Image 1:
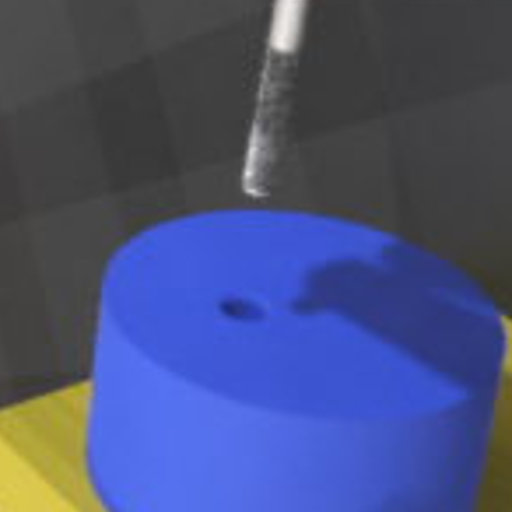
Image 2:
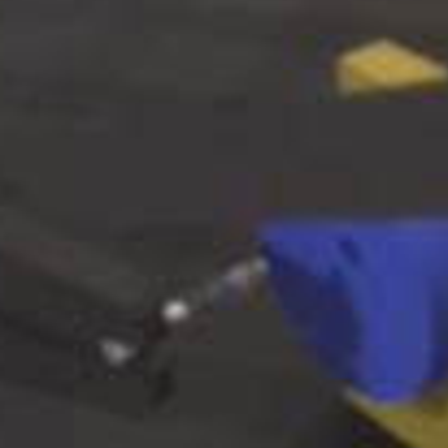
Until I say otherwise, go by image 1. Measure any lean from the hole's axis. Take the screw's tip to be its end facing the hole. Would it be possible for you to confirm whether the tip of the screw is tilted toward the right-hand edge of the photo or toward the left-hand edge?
It is tilted toward the left-hand edge.
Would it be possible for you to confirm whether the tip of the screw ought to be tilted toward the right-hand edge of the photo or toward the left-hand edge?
It ought to be tilted toward the right-hand edge.
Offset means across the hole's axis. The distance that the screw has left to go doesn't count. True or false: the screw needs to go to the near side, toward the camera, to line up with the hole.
False
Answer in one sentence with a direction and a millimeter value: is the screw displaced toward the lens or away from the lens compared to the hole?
It is displaced 3.5 mm toward the lens.
